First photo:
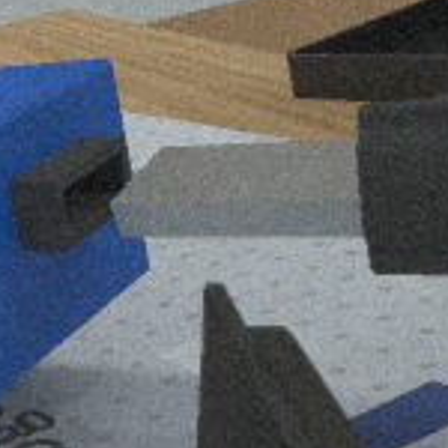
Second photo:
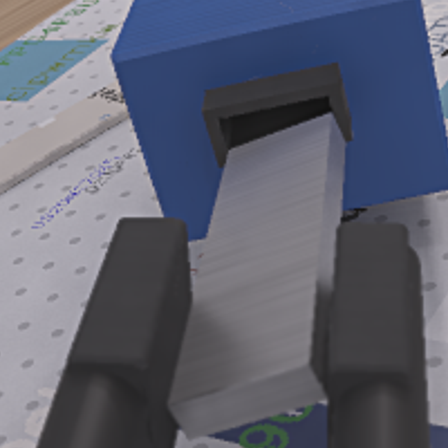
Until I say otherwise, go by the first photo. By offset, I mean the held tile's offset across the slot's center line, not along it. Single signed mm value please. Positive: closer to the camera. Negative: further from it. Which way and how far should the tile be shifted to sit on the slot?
2

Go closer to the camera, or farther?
Closer.

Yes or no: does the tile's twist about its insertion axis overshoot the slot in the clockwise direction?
No

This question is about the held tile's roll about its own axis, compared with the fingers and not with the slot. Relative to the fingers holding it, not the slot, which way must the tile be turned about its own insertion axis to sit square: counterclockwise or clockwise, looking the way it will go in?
Clockwise

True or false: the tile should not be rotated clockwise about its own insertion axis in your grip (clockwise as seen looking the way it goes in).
False

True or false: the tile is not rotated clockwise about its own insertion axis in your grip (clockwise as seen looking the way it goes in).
True

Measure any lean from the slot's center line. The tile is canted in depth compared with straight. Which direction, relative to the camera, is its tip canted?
Away from the camera

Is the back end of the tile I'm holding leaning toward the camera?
Yes.
